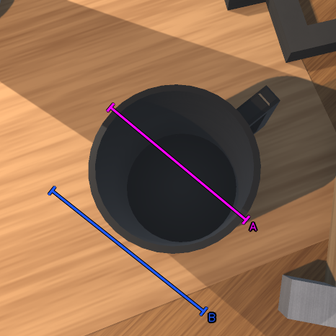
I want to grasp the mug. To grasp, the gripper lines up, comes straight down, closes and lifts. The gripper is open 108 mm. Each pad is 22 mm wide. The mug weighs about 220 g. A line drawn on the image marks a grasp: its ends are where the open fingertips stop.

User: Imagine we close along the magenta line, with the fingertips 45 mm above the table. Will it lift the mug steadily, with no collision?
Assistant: Yes
